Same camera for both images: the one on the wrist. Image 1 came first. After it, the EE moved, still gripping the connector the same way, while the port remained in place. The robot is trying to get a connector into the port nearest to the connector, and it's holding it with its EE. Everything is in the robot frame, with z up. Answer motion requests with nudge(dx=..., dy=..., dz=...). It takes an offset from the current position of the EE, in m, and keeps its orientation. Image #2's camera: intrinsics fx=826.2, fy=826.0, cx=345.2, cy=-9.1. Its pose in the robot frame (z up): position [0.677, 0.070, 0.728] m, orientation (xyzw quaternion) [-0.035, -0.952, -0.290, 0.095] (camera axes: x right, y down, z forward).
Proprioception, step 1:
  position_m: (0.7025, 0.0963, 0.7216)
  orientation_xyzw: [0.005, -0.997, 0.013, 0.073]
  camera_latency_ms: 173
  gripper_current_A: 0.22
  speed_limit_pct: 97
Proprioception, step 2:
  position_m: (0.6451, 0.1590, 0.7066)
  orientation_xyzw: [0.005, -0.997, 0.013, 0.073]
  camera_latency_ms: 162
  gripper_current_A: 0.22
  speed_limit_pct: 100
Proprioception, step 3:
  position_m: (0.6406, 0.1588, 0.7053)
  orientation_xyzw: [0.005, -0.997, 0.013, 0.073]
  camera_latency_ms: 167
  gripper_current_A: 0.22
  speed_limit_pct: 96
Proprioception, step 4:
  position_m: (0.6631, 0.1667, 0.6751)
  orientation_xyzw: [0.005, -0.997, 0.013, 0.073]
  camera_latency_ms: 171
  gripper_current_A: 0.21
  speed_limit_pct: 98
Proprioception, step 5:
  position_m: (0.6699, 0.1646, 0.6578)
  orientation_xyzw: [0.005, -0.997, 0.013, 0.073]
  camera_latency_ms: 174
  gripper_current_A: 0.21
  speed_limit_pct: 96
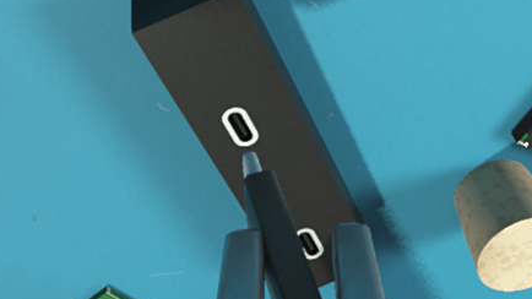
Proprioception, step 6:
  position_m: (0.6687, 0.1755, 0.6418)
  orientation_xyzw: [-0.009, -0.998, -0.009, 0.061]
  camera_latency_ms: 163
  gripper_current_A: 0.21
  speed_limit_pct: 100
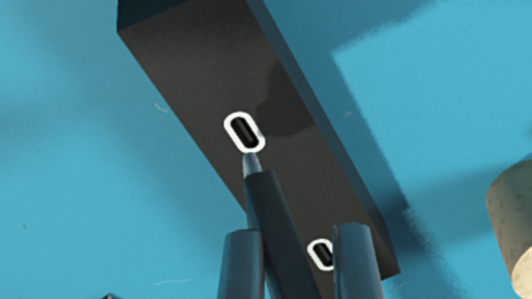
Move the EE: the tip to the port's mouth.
nudge(dx=0.0000, dy=0.0000, dz=-0.0090)
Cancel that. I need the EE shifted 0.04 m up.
nudge(dx=0.0000, dy=0.0000, dz=0.0400)
